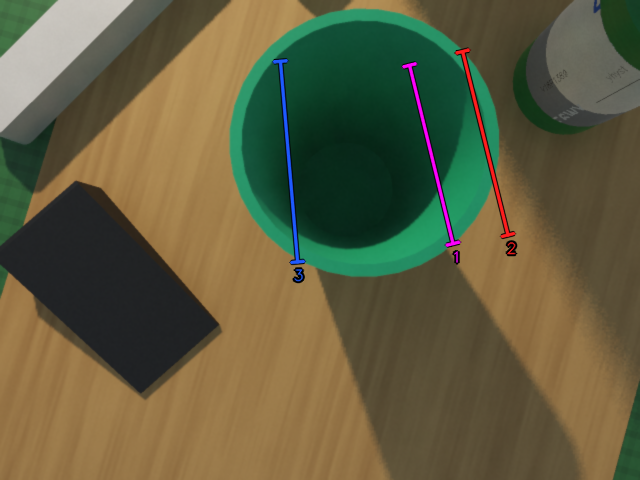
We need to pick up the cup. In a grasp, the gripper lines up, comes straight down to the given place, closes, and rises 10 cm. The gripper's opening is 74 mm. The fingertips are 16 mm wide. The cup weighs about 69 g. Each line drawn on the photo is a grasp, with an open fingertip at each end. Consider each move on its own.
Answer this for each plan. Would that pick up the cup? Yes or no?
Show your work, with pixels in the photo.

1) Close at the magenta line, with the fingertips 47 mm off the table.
Open fingertips: (409, 65) and (452, 243)
Way in: clear.
The fingers overlap it by 54 mm from their tips.
They meet a corner or a slope.
That's too steep for friction to hold.
Answer: No

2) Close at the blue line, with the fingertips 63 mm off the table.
Open fingertips: (280, 61) and (297, 261)
Way in: a finger hits the cup at (305, 263).
Answer: No
